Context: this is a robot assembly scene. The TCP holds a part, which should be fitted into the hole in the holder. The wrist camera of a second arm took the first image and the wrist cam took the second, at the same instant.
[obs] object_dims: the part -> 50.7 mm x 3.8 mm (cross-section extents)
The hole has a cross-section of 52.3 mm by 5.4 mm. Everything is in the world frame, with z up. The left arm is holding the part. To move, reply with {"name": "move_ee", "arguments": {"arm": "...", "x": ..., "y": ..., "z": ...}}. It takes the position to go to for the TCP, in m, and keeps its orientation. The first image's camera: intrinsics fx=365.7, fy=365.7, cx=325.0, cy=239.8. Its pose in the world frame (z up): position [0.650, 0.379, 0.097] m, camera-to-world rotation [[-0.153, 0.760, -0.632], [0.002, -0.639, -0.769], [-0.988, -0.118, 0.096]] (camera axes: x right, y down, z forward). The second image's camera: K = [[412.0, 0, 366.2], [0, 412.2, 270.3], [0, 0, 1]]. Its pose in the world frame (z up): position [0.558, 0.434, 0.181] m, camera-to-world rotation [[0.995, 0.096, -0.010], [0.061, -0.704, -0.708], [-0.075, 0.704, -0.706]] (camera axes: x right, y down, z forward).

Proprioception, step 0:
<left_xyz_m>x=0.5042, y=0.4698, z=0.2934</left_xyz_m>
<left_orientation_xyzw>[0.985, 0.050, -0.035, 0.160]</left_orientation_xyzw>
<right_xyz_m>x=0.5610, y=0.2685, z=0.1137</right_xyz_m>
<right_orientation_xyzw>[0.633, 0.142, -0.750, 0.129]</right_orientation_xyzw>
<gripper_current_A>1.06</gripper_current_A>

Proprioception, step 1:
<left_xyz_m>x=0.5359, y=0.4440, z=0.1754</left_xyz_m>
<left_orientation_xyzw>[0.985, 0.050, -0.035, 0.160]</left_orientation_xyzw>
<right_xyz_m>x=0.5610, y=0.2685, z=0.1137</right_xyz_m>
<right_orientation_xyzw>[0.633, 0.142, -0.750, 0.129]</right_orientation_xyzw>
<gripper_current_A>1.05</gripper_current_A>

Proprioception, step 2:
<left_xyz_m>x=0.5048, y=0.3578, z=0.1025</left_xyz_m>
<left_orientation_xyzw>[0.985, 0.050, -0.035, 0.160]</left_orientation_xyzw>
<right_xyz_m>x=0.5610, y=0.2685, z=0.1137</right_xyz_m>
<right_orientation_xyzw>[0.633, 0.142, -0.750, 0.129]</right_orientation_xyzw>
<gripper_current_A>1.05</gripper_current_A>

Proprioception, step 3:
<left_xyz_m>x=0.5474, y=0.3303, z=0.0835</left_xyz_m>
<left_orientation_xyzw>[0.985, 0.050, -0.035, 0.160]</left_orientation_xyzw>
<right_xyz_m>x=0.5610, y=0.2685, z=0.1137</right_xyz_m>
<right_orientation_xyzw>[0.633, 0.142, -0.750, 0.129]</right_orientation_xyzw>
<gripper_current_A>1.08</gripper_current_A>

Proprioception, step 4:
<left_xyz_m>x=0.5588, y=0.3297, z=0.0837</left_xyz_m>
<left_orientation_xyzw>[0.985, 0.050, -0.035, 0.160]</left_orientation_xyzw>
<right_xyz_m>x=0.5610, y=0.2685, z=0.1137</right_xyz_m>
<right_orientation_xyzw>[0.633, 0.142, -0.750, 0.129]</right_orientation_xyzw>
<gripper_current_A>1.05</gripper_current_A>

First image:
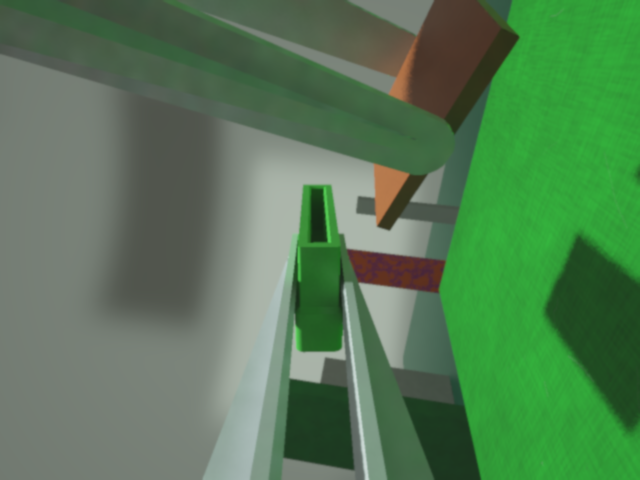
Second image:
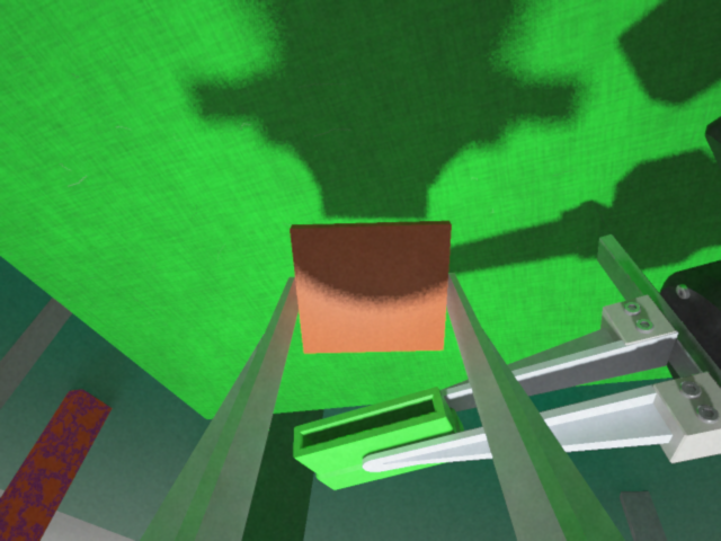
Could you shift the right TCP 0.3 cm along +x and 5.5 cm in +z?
{"name": "move_ee", "arguments": {"arm": "right", "x": 0.5640, "y": 0.2685, "z": 0.1687}}
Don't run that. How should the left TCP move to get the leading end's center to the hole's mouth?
{"name": "move_ee", "arguments": {"arm": "left", "x": 0.5584, "y": 0.3103, "z": 0.1030}}
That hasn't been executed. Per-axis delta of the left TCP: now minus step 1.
x=0.0229, y=-0.1143, z=-0.0917
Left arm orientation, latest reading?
[0.985, 0.050, -0.035, 0.160]
